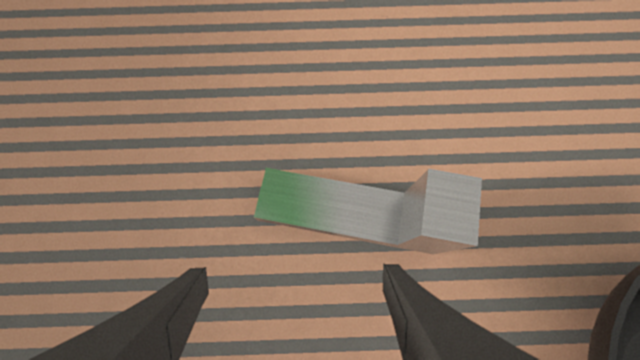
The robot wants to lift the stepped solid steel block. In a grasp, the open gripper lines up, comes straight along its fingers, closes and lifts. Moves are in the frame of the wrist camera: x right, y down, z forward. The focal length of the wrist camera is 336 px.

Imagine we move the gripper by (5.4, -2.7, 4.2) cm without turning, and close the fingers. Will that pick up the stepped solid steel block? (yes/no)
yes

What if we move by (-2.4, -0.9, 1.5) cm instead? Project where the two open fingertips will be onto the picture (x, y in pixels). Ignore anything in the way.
(162, 248) and (319, 245)

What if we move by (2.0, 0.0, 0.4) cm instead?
(263, 277) and (432, 273)

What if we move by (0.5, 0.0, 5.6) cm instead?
(251, 249) and (373, 247)

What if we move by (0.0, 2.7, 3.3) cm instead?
(230, 316) and (369, 313)

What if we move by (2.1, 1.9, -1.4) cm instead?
(257, 348) and (453, 344)

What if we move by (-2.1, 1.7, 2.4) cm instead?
(178, 303) and (325, 300)
